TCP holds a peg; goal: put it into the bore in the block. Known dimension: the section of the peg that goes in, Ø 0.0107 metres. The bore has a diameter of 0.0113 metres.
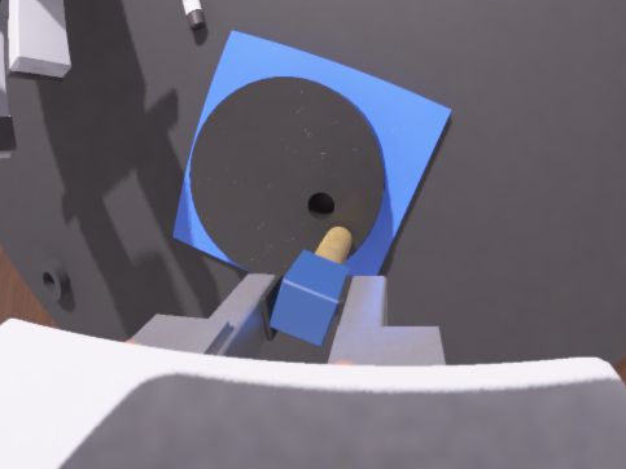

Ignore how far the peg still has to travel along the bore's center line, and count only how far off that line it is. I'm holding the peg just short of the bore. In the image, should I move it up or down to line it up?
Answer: up
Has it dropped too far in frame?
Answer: Yes
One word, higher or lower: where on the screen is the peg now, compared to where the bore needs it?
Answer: lower
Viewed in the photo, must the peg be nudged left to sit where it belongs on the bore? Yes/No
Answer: Yes
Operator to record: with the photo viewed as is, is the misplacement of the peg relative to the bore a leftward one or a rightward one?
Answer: Rightward
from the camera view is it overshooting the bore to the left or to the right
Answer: to the right
